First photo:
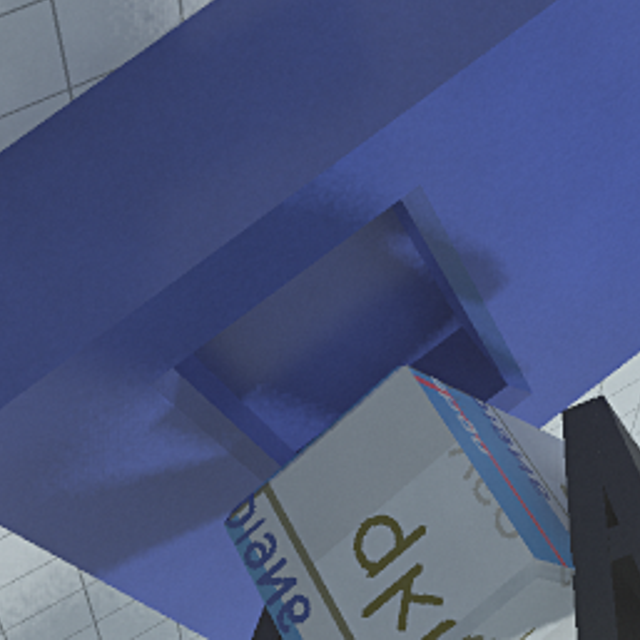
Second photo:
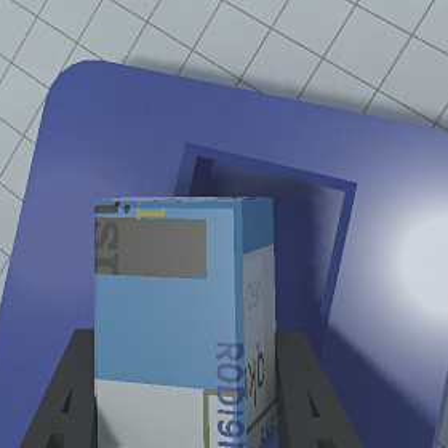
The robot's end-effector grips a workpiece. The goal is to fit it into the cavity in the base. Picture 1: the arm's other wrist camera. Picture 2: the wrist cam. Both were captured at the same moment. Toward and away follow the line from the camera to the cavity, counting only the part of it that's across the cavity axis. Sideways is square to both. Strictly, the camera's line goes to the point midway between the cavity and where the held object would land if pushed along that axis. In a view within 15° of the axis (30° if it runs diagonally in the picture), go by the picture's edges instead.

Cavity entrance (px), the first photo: [372, 389]
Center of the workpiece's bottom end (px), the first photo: [427, 477]
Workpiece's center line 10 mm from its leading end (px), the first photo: [481, 562]
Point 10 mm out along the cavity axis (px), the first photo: [423, 463]
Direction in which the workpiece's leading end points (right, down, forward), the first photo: [-0.48, -0.63, 0.61]
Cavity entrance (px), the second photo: [232, 327]
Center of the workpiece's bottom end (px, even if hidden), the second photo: [209, 353]
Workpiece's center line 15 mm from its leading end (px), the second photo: [179, 372]
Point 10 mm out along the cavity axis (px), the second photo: [214, 336]
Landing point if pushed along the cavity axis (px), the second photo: [231, 340]
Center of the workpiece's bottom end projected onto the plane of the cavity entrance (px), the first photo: [363, 384]

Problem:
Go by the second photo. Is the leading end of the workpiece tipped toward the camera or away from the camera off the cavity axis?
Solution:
Away

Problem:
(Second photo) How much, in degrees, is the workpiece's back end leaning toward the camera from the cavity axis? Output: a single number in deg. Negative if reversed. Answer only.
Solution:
2

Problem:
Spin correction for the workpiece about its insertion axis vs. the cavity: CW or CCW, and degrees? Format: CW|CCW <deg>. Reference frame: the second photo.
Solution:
CW 14

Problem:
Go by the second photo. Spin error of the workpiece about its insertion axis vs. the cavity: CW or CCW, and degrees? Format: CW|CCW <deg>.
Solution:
CCW 14

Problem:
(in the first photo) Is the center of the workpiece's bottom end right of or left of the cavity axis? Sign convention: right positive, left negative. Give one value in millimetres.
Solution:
-0.5

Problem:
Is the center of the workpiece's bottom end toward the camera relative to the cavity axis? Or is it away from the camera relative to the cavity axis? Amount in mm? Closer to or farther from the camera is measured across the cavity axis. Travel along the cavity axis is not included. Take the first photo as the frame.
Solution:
2.2 mm toward

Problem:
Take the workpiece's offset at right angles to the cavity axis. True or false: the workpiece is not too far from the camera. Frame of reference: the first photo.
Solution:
True

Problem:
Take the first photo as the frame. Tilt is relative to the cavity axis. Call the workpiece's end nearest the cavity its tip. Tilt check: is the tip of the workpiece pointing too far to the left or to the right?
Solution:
right

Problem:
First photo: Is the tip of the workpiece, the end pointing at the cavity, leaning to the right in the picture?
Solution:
Yes
